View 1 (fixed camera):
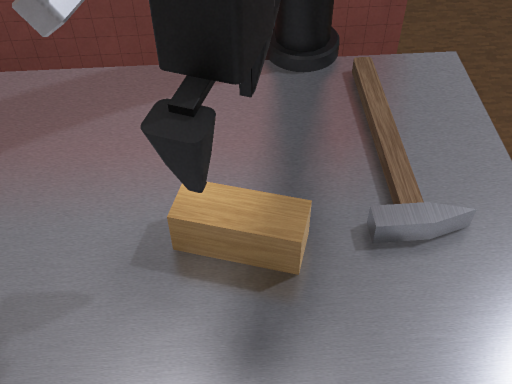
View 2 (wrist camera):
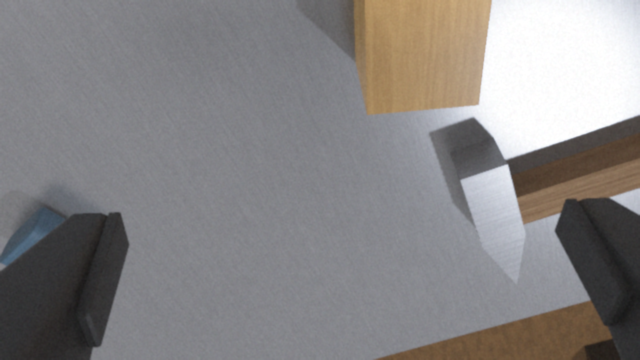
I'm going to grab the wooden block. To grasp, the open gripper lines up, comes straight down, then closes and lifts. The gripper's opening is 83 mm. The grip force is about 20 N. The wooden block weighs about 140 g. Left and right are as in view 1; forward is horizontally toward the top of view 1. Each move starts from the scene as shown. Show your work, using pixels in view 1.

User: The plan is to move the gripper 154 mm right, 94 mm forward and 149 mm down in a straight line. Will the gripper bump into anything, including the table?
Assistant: Path of the gripper's tip: [224, 136] to [400, 185]
Height above the table: 164 mm to 14 mm
After 221 mm, a finger hits the hammer at [381, 215].
Answer: Yes.

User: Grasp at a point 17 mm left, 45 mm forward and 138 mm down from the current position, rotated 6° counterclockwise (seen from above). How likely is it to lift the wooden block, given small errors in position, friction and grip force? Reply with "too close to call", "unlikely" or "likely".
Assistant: Open fingertips: [202, 256] and [225, 183]
Their height above the table: 26 mm
Way in: clear.
The fingers overlap it by 19 mm from their tips.
Width at the pads: 45 mm
Once gripped, the pads press on it head-on.
Weight: about 140 g
Center of mass: [240, 225], 23 mm horizontally from the middle of where it's gripped
The pads can hold that.
Answer: likely
